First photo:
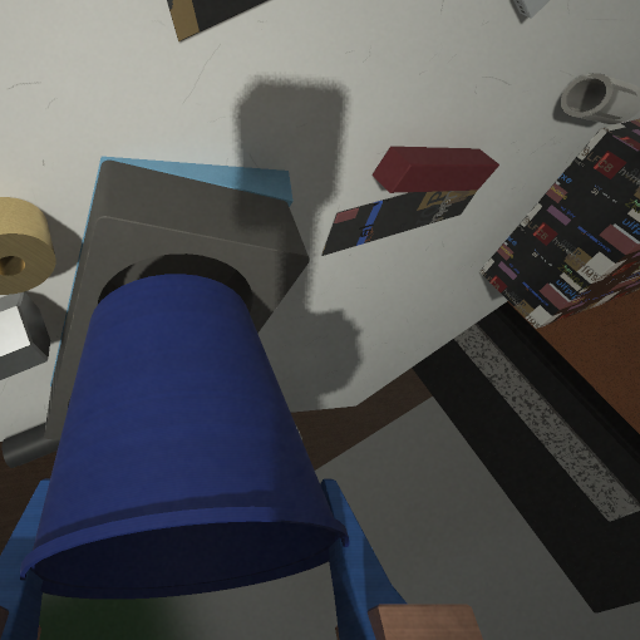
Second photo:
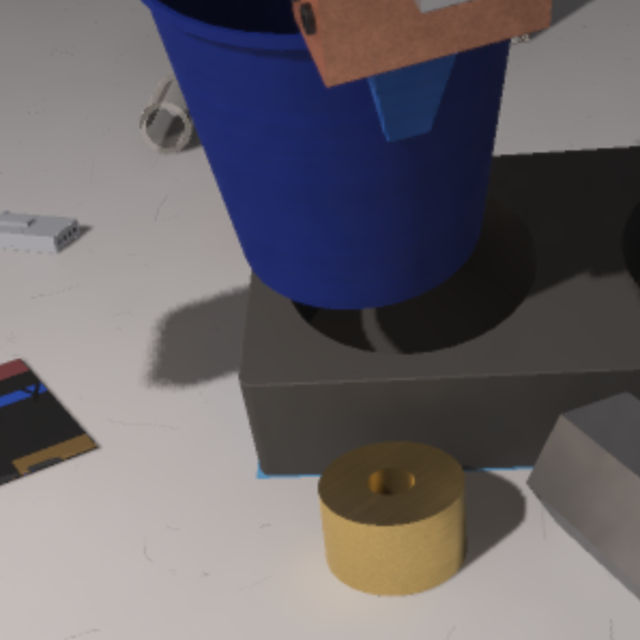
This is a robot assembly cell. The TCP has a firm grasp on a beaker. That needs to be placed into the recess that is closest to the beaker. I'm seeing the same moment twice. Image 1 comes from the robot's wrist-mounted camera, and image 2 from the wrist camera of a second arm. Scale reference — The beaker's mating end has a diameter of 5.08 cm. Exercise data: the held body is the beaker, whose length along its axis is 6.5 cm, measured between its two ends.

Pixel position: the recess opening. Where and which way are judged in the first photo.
(176, 309)
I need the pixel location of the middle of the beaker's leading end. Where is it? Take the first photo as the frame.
(170, 328)
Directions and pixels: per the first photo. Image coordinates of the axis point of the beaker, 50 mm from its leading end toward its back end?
(183, 496)
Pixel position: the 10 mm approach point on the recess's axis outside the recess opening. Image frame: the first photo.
(177, 331)
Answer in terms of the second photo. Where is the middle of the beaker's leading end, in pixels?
(360, 226)
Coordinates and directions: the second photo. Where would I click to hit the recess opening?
(409, 263)
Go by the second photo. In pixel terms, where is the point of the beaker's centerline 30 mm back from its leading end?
(347, 100)
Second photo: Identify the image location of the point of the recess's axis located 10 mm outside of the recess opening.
(407, 228)
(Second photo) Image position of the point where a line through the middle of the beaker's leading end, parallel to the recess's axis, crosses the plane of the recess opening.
(367, 284)
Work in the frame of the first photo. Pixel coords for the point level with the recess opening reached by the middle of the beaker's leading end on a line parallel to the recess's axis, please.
(167, 290)
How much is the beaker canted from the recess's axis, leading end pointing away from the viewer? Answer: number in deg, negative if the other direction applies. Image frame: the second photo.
0
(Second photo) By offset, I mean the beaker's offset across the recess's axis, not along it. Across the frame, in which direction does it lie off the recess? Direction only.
left
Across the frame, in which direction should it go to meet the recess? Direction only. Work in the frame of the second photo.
right
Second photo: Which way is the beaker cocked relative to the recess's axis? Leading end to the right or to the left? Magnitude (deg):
0 degrees
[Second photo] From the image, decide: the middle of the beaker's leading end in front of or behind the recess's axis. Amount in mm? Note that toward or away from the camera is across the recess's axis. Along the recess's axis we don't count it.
In front, 5 mm
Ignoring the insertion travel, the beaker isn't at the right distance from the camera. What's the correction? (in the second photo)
Move it farther from the camera.
